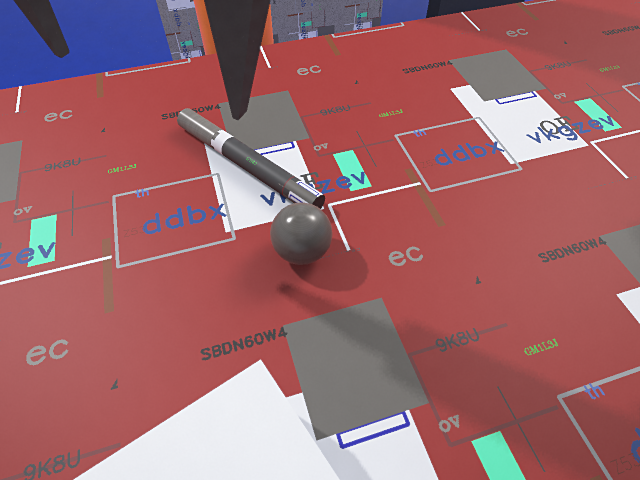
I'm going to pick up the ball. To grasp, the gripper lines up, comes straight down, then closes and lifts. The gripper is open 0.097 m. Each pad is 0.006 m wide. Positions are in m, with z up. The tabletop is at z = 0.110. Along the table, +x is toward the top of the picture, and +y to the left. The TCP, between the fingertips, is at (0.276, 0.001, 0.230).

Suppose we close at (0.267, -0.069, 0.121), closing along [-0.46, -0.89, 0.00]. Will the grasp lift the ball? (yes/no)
yes
